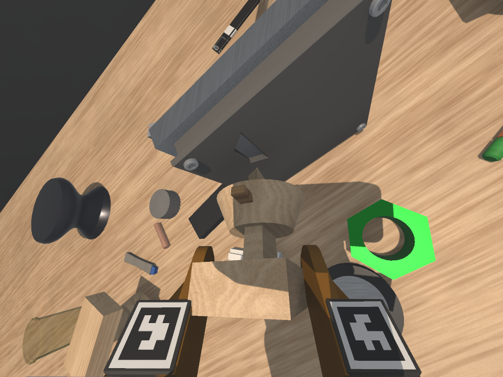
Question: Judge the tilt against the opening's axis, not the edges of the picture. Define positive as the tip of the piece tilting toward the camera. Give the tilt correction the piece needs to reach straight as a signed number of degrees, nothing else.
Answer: 10.3

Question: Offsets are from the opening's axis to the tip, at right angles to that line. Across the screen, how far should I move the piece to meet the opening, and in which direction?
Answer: 3.1 mm to the right

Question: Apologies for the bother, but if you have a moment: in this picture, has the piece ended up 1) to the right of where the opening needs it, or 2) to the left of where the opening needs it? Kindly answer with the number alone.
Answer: 2

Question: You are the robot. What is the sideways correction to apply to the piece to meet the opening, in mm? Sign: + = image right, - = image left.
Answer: +3.1 mm

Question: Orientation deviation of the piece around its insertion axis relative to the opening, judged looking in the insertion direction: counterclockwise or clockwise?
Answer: clockwise

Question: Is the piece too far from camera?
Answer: Yes

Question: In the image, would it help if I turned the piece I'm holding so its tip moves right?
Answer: No

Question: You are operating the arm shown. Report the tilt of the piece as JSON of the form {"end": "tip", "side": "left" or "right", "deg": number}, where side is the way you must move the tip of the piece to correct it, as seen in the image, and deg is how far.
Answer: {"end": "tip", "side": "left", "deg": 24.0}
